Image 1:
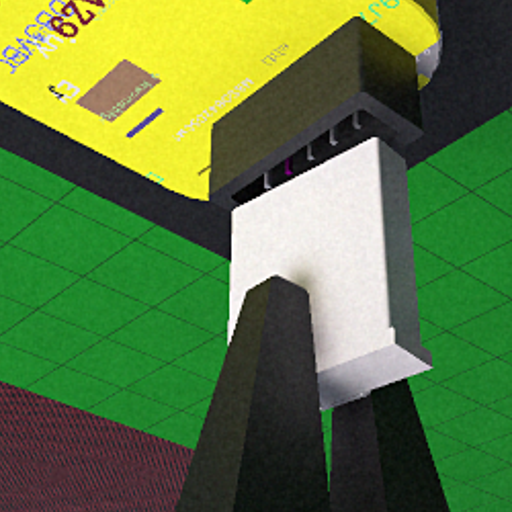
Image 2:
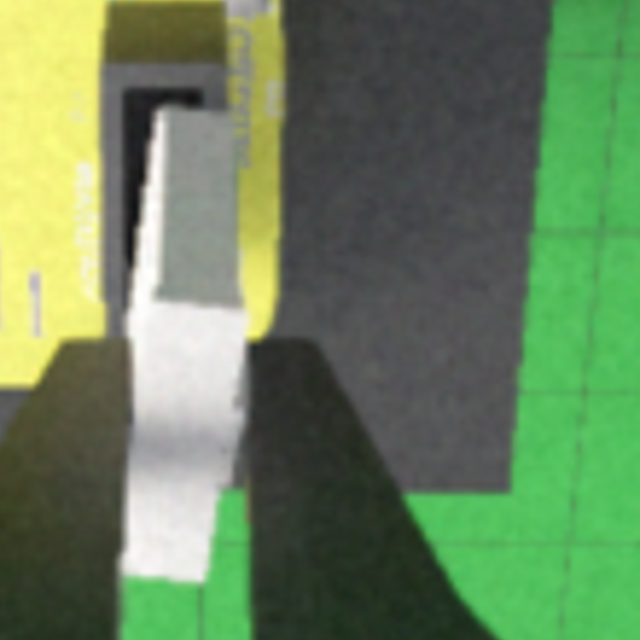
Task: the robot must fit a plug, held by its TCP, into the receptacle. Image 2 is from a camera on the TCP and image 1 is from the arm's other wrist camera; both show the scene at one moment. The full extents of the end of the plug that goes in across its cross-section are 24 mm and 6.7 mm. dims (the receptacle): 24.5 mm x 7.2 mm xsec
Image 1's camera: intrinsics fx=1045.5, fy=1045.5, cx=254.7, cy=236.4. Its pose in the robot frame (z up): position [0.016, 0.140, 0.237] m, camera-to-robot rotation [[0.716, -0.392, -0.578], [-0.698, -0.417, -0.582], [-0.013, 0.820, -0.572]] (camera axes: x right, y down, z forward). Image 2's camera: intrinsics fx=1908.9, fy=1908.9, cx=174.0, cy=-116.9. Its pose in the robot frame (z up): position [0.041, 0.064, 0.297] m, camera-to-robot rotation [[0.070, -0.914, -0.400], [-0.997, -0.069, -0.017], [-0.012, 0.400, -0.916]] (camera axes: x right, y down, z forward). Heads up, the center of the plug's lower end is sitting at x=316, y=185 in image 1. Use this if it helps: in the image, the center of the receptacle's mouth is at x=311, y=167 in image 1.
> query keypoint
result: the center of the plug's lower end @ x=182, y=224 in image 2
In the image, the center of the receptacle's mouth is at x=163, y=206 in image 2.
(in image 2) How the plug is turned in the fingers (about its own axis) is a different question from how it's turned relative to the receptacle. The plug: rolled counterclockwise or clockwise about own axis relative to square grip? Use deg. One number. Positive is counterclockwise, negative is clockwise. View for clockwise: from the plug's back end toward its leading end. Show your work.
Across its leading end, its midline runs from x=144, y=220 to x=219, y=229
Square in the fingers, that would run from x=144, y=224 to x=219, y=225
So it's rolled about 7° clockwise
So: -7
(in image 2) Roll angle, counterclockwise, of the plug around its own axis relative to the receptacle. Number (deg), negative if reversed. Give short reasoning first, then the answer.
Across its leading end, its midline runs from x=144, y=220 to x=219, y=229
Matched to the receptacle, that would run from x=144, y=224 to x=219, y=225
So it's rolled about 7° clockwise
So: -7
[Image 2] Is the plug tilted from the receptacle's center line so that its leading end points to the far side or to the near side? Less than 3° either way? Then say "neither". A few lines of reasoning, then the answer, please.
If it were straight, the plug would be seen about 34° from end-on
It's seen about 34° from end-on
Its back end leans 34 - 34 = 0°
So: neither
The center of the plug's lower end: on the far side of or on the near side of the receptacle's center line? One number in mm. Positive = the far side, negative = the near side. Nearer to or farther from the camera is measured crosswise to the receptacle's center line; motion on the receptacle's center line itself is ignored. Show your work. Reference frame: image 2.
Image 2: leading end at x=182, y=224, receptacle at x=163, y=206
Image 1: leading end at x=316, y=185, receptacle at x=311, y=167
Let g be the gap along the axis, d the offset away from image 2's camera, and s the offset to the right in image 2
s ≈ 1.7 mm
In image 2 it looks 1.6 mm out along the axis: 0.55 g + 0.84 d - 0.01 s = 1.6
In image 1 it looks 2.4 mm out along the axis: 0.78 g + 0.43 d + 0.45 s = 2.4
Solving: g = 1.6 mm, d = 0.9 mm
So: 0.9
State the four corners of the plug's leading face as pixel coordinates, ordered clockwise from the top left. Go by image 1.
x=230, y=209, x=376, y=133, x=407, y=160, x=263, y=231
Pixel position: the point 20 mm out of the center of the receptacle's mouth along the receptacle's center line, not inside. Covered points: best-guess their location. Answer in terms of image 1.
x=314, y=299
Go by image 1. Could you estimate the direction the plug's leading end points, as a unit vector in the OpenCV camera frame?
[0.02, -0.82, 0.57]
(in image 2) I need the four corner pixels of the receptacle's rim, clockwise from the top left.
x=121, y=86, x=204, y=87, x=202, y=319, x=124, y=318
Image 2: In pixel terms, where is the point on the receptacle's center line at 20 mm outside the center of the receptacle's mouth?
x=158, y=344
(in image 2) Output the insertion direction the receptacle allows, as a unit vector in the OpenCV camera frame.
[0.01, -0.40, 0.92]
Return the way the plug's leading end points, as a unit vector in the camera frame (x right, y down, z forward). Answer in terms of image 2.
[0.02, -0.40, 0.92]
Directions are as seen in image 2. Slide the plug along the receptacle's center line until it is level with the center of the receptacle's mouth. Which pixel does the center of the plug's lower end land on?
x=182, y=214
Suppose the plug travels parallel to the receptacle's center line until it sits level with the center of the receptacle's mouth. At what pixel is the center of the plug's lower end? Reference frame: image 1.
x=316, y=175
